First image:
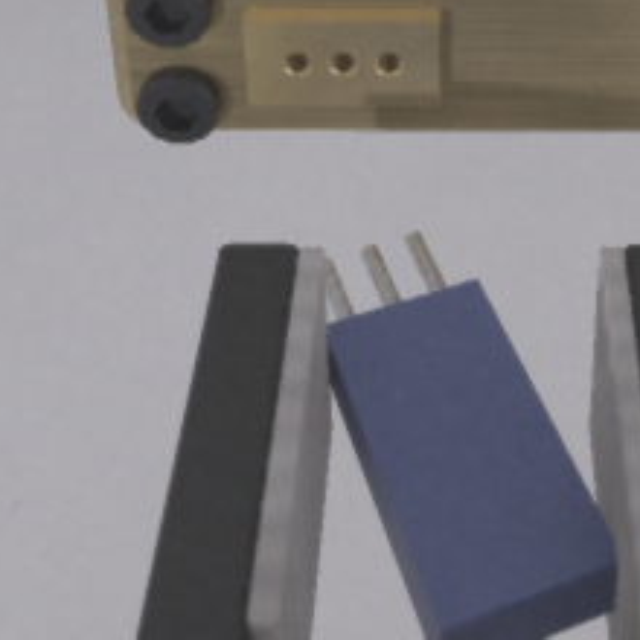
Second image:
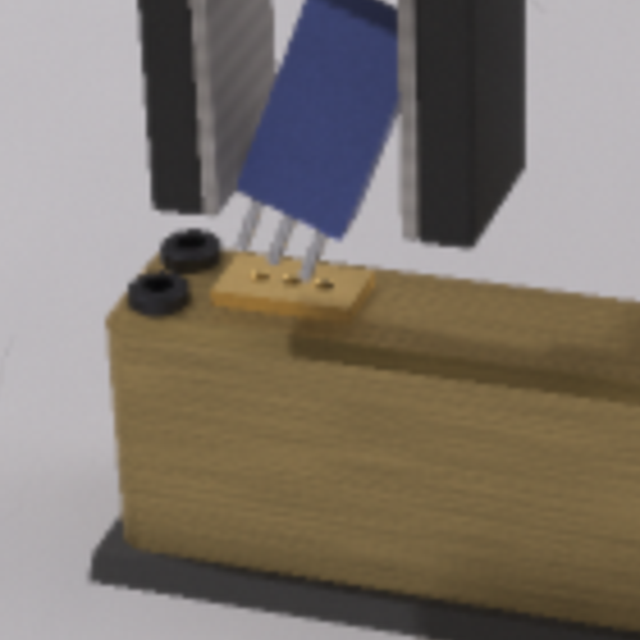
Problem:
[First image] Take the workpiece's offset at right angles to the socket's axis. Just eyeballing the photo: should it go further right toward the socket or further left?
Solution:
It should go further left.
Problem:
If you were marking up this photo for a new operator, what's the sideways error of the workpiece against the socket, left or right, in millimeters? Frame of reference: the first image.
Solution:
Right, 3.4 mm
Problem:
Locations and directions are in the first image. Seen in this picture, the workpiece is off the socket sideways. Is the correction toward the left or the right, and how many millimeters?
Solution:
Toward the left, 3.4 mm
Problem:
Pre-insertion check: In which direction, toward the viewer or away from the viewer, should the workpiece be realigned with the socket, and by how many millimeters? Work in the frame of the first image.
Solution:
Toward the viewer, 10.5 mm
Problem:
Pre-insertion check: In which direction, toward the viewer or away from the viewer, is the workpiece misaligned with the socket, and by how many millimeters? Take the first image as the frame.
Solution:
Away from the viewer, 10.5 mm
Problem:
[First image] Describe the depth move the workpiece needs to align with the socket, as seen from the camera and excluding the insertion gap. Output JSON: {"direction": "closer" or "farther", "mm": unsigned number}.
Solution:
{"direction": "closer", "mm": 10.5}
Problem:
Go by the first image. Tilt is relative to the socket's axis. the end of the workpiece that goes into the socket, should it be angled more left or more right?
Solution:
right
